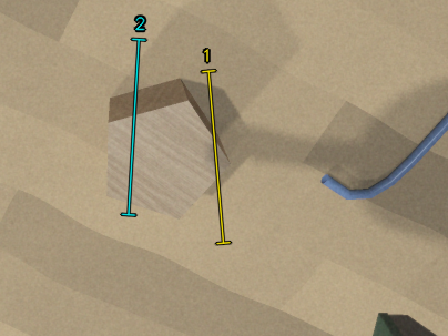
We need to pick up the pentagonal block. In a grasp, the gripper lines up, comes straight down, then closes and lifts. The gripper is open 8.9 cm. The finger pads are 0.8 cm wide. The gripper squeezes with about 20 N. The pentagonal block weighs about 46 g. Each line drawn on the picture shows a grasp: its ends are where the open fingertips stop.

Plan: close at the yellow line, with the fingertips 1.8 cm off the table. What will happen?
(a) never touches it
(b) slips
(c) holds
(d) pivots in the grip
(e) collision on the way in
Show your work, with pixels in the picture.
Open fingertips: (208, 71) and (223, 243)
Way in: clear.
The fingers overlap it by 1.7 cm from their tips.
They meet a corner or a slope.
That's too steep for friction to hold.
Answer: b
